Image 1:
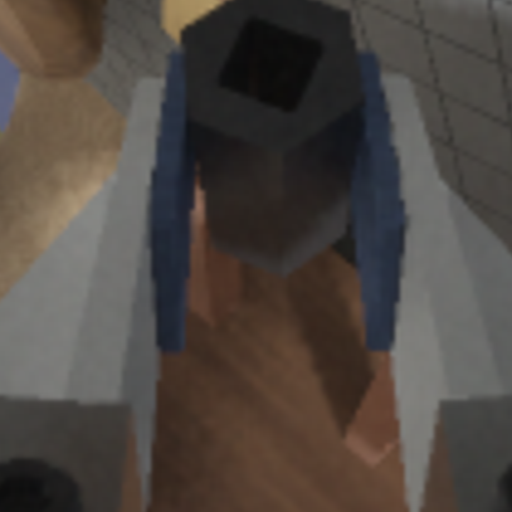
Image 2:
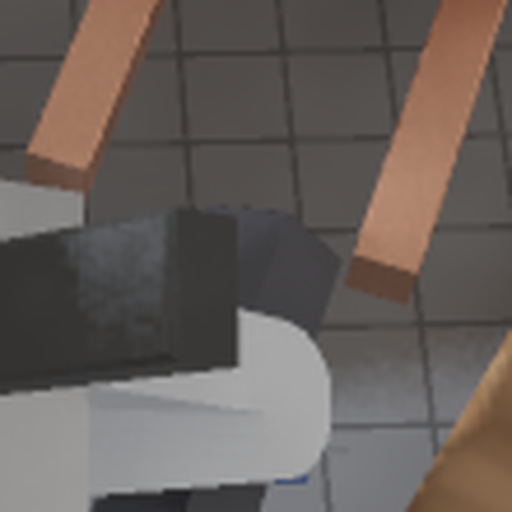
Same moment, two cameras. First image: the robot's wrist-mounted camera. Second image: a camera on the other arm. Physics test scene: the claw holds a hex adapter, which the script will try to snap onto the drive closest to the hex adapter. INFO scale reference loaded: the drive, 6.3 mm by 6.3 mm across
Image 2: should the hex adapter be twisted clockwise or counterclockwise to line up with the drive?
clockwise
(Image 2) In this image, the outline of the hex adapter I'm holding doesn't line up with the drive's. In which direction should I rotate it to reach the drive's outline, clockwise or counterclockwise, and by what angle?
Clockwise, 20°.
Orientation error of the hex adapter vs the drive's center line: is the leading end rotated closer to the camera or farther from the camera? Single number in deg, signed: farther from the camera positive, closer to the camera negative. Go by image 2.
1
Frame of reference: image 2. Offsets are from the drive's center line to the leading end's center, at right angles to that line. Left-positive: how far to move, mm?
-11.3 mm
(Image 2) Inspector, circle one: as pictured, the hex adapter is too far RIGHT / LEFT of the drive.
Left
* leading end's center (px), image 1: (274, 207)
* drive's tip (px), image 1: (195, 142)
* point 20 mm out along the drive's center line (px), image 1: (186, 53)
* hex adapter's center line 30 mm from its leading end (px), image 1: (271, 78)
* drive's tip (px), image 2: (380, 279)
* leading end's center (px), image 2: (265, 248)
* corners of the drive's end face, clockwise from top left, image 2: (353, 253), (418, 273), (407, 305), (343, 285)
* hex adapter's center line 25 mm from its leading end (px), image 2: (188, 470)
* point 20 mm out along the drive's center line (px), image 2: (320, 459)
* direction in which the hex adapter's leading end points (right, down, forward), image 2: [0.33, -0.84, 0.42]
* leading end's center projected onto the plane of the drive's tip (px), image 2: (266, 245)
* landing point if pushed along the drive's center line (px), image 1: (274, 208)
